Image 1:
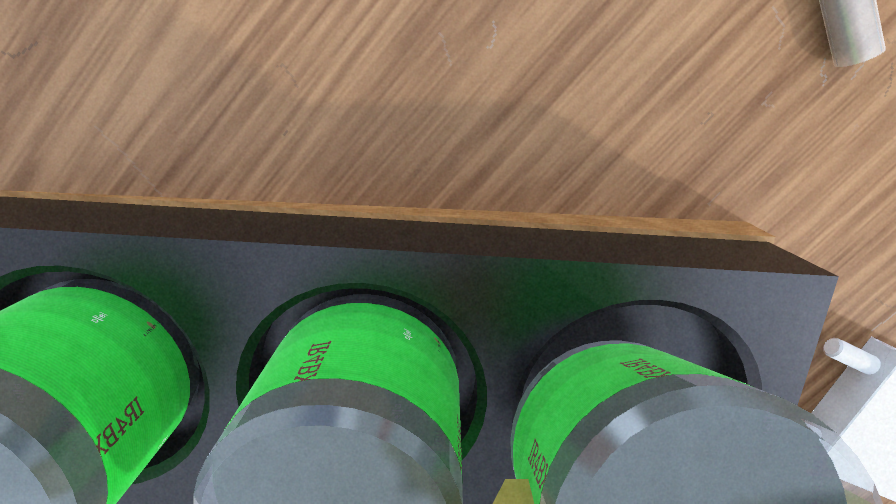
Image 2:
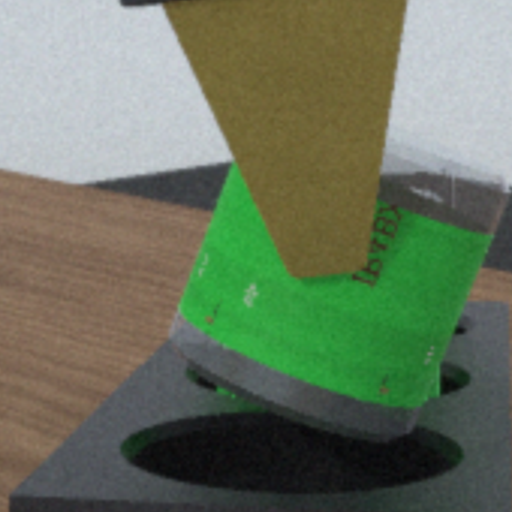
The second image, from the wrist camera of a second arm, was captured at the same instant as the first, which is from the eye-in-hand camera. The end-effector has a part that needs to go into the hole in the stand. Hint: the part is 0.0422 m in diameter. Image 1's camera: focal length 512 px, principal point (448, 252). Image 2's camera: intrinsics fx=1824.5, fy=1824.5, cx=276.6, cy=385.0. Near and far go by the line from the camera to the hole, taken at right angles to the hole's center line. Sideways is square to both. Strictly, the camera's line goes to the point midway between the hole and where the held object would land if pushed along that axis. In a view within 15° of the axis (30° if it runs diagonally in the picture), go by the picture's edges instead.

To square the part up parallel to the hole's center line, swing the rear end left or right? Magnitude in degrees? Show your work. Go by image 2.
Leading end at (286, 390)
30 mm back along its center line: (355, 217)
If it were straight, that would be at (289, 204)
The difference has a component of 65.9 px right
At about 6.34 px/mm, that's 65.9 / 6.34 = 10.4 mm
Its rear end leans asin(10.4 / 30) = 20° that way, so its leading end points left
=> Left, 20 degrees
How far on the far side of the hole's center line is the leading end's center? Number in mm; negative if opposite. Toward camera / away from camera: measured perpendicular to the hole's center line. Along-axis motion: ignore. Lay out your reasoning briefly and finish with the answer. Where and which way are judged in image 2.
Image 2: leading end at (286, 390), hole at (292, 448)
Image 1: leading end at (612, 442), hole at (636, 413)
Let g be the gap along the axis, d the offset away from image 2's camera, and s the offset to the right in image 2
s ≈ -1.0 mm
In image 2 it looks 9.3 mm out along the axis: 0.97 g + 0.24 d = 9.3
In image 1 it looks -7.1 mm across the axis (right is positive): -0.88 d + 0.47 s = -7.1
Solving: g = 7.7 mm, d = 7.5 mm
=> 7.5
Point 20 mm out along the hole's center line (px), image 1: (674, 481)
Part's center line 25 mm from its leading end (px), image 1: (661, 495)
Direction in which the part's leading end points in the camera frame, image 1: [0.01, 0.04, 1.00]
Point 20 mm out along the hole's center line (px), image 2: (294, 323)
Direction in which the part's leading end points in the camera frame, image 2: [-0.36, 0.91, 0.20]
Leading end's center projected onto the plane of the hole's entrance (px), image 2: (286, 437)
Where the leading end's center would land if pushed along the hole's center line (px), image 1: (601, 418)
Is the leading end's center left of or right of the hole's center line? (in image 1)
Left
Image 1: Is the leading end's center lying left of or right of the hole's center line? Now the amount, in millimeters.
Left, 7.2 mm
